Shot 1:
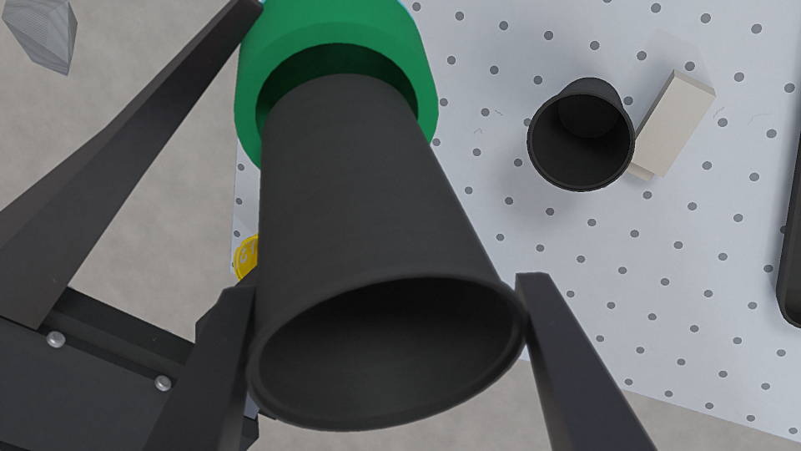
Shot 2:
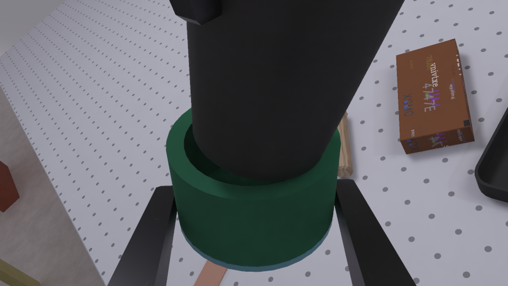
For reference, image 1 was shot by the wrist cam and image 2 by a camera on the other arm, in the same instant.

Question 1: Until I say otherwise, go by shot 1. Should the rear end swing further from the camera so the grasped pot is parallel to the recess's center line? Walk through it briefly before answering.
Leading end at [338, 135]
50 mm back along its center line: [378, 306]
If it were straight, that would be at [352, 280]
The difference has a component of 31.3 px further from the camera
At about 3.71 px/mm, that's 31.3 / 3.71 = 8.4 mm
Its rear end leans asin(8.4 / 50) = 10° that way, so its leading end points nearer to the camera
=> No
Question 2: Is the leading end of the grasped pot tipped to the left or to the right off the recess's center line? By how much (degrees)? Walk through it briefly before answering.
Leading end at [338, 135]
50 mm back along its center line: [378, 306]
If it were straight, that would be at [352, 280]
The difference has a component of 23.1 px to the right
At about 5.21 px/mm, that's 23.1 / 5.21 = 4.4 mm
Its rear end leans asin(4.4 / 50) = 5° that way, so its leading end points to the left
=> Left, 5°
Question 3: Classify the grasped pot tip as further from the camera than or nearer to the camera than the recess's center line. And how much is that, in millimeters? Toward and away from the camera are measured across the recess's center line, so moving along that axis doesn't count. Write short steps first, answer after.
Shot 1: leading end at [338, 135], recess at [337, 117]
Shot 2: leading end at [259, 131], recess at [253, 137]
Let g be the gap along the axis, d the offset away from shot 1's camera, and s the offset to the right in shot 1
s ≈ -0.2 mm
In shot 1 it looks 4.3 mm out along the axis: 0.52 g + 0.85 d = 4.3
In shot 2 it looks 1.5 mm out along the axis: 0.78 g - 0.45 d + 0.43 s = 1.5
Solving: g = 3.7 mm, d = 2.8 mm
=> Further, 2.8 mm
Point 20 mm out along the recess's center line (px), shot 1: [342, 165]
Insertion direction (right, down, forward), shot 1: [-0.12, -0.63, 0.76]
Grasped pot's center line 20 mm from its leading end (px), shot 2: [272, 71]
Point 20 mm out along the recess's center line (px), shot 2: [250, 76]
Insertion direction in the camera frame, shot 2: [0.03, 0.77, 0.63]
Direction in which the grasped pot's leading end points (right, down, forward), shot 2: [-0.16, 0.73, 0.67]
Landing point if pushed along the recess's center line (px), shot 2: [259, 142]
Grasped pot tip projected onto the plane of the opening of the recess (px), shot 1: [338, 127]
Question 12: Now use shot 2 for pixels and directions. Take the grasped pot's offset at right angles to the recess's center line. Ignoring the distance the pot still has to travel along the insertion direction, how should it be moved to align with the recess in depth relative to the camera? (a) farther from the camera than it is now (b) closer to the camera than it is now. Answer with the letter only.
a
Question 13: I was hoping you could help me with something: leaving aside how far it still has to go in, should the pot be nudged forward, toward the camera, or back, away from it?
back
